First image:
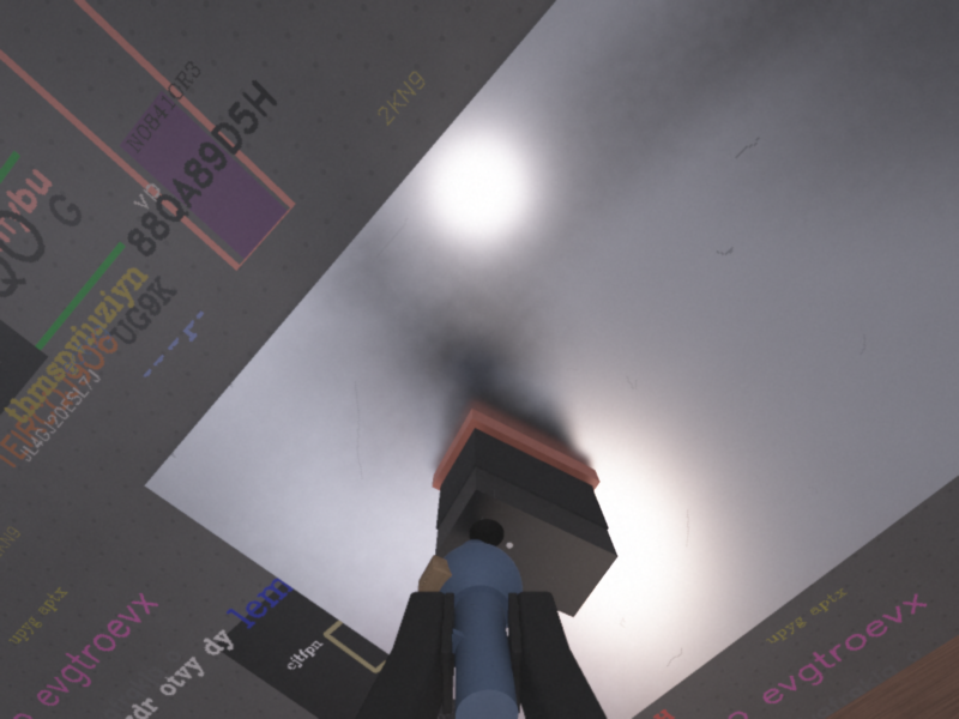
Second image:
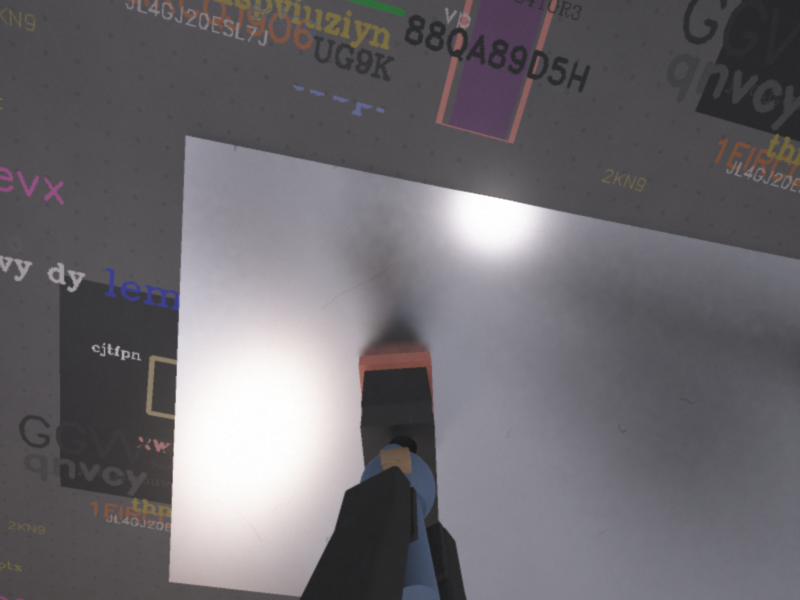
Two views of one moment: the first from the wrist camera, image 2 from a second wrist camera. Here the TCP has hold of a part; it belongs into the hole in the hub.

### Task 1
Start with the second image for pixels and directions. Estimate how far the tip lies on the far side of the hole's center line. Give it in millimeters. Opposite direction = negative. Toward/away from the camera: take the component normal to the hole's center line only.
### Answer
-2
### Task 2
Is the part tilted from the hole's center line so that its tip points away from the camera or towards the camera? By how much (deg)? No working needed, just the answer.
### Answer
0°
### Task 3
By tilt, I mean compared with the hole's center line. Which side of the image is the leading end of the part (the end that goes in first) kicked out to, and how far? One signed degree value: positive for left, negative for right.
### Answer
5°
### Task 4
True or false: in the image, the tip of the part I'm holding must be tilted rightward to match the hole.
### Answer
True
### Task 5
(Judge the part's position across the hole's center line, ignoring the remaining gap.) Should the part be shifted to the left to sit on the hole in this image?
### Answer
No
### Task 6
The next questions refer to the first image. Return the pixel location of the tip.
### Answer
(474, 553)
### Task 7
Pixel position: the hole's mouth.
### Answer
(486, 534)
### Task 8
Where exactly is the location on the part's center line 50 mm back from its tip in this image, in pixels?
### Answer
(484, 682)
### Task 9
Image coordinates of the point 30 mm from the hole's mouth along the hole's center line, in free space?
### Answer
(489, 601)
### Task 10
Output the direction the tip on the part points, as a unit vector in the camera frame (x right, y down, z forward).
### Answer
[-0.06, -0.24, 0.97]
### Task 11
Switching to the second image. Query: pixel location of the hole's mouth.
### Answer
(402, 448)
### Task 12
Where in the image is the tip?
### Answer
(392, 454)
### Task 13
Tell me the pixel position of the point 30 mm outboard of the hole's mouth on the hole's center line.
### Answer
(405, 506)
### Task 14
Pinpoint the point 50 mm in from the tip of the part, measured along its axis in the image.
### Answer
(409, 574)
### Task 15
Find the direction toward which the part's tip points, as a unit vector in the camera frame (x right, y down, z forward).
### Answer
[-0.11, -0.33, 0.94]
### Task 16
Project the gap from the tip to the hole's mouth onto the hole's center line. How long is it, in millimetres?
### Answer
7 mm
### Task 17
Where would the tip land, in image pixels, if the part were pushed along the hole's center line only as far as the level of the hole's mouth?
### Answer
(392, 443)
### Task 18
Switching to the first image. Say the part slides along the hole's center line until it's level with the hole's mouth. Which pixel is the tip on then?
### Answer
(474, 540)
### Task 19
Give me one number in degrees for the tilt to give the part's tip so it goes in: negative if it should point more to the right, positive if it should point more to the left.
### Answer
-3°
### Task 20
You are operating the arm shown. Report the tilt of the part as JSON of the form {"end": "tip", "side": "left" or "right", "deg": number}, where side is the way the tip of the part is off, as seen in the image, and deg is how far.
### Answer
{"end": "tip", "side": "left", "deg": 3}
